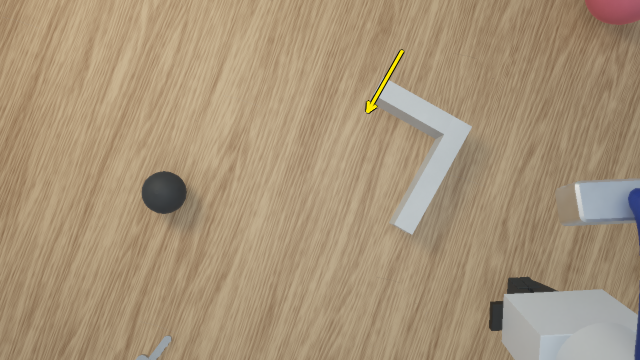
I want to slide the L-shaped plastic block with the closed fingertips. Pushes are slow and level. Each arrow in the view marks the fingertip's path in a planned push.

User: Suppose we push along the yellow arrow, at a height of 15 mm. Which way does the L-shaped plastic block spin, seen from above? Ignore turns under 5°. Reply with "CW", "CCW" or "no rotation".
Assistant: CCW
